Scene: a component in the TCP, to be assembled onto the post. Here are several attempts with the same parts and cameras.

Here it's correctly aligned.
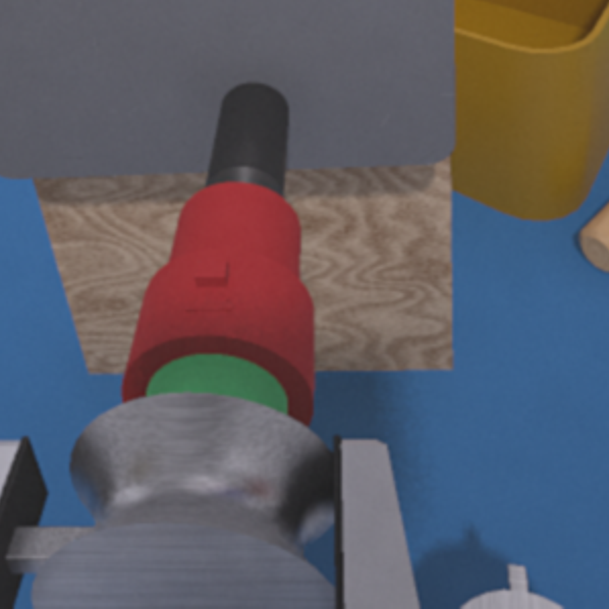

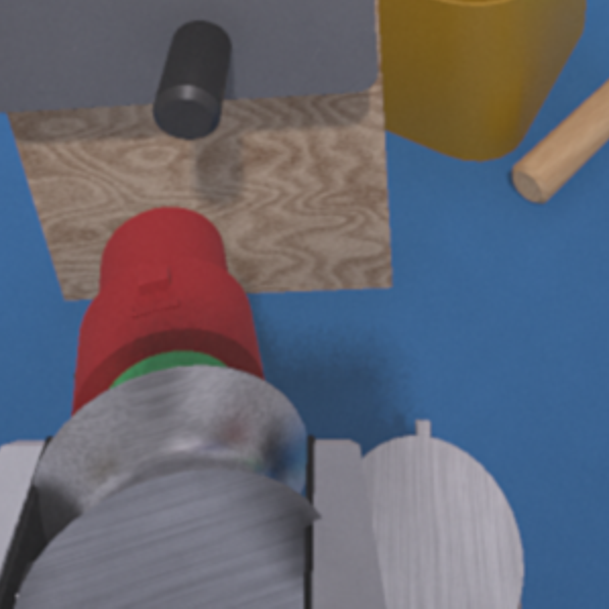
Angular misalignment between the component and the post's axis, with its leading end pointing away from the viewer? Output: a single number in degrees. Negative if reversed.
+13
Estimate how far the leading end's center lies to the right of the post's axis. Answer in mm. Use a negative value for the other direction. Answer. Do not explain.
+1.7
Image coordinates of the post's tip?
(185, 119)
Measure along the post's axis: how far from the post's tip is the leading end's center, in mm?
31.4 mm

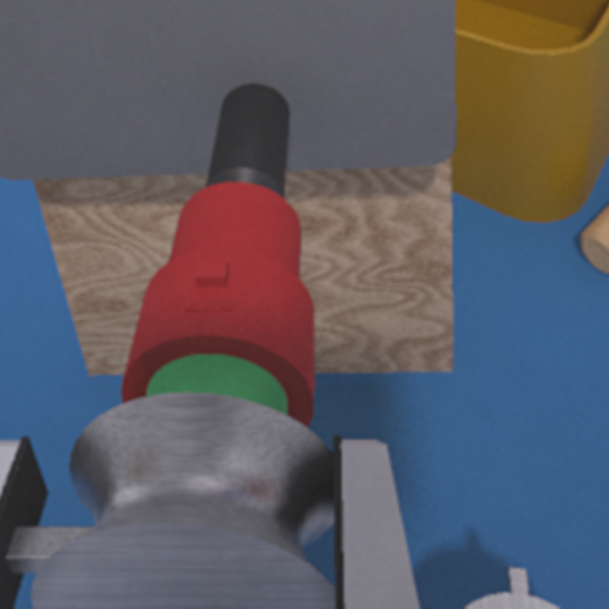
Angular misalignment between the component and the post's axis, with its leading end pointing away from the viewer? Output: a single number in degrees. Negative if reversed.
0
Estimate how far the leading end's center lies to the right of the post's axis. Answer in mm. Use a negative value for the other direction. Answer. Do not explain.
-0.1
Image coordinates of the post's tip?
(242, 207)
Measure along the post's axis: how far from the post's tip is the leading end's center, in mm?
5.1 mm

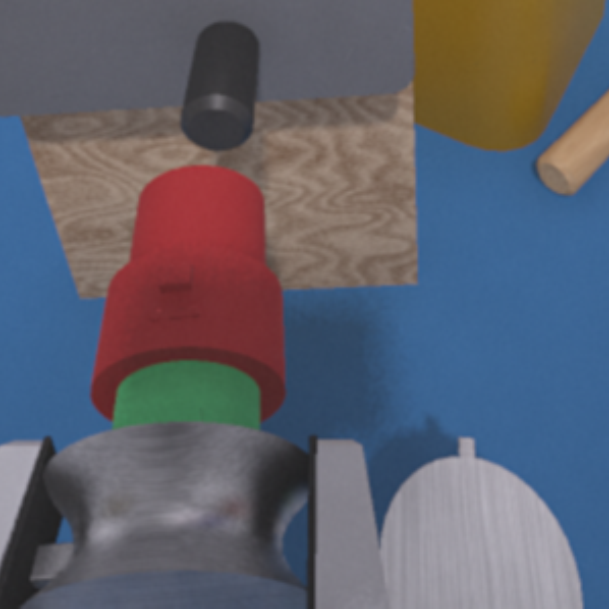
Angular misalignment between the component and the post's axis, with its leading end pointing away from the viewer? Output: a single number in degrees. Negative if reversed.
-6
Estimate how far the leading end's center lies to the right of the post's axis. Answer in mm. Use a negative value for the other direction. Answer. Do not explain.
-0.6
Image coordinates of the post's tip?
(215, 130)
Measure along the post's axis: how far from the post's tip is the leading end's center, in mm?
20.8 mm

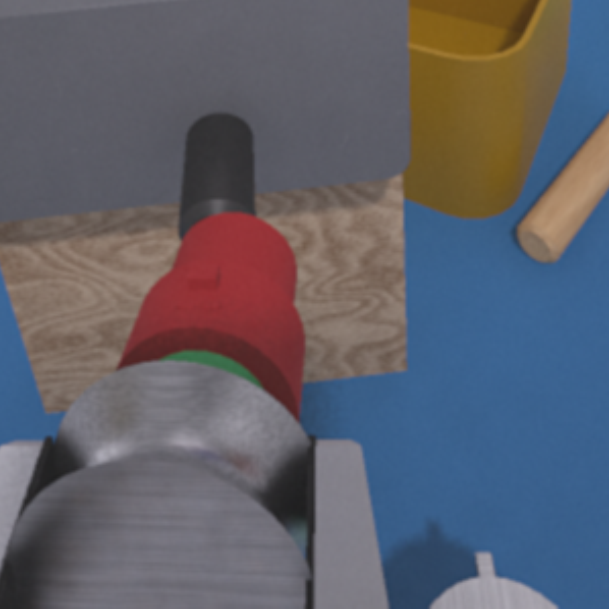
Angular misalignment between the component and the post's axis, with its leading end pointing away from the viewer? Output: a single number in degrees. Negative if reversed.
+12
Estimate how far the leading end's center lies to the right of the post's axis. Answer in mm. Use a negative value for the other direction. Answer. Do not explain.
+4.0
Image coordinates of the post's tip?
(217, 237)
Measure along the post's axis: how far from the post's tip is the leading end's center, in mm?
7.2 mm

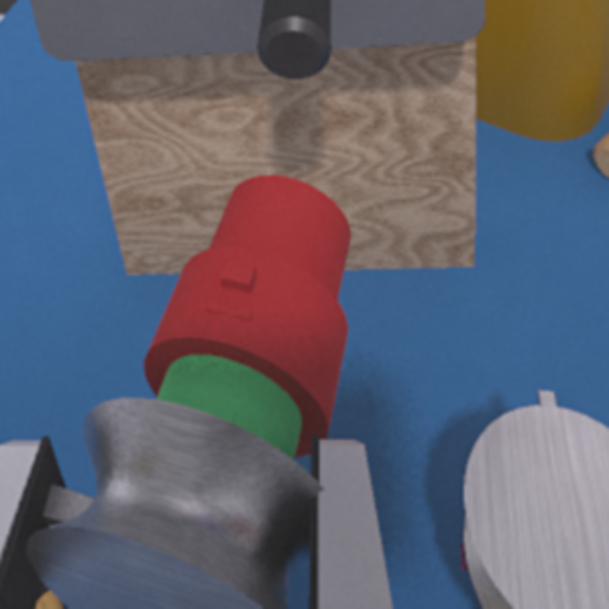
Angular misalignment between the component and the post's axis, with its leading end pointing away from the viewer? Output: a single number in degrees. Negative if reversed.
-7
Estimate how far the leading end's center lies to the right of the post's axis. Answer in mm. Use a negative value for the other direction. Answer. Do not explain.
+0.9
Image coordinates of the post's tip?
(293, 54)
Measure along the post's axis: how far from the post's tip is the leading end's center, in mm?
27.8 mm

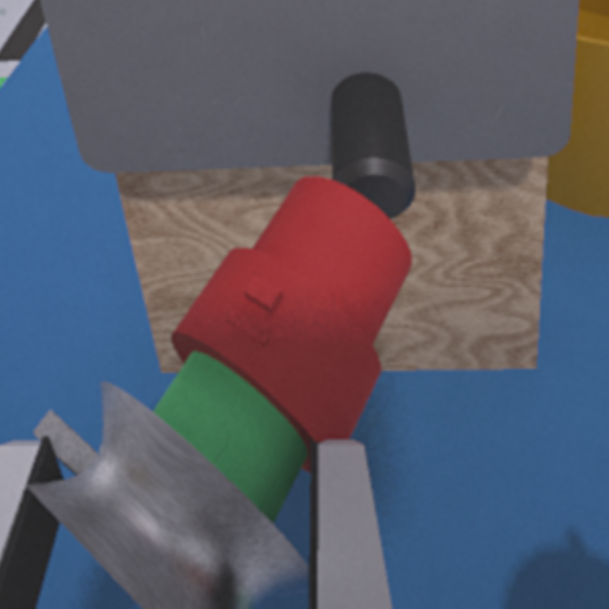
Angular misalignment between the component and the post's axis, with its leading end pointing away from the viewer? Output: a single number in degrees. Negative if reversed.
-14
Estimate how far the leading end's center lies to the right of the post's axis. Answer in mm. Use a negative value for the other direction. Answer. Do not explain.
-4.4
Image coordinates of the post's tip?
(374, 199)
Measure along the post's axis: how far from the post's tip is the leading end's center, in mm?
10.3 mm
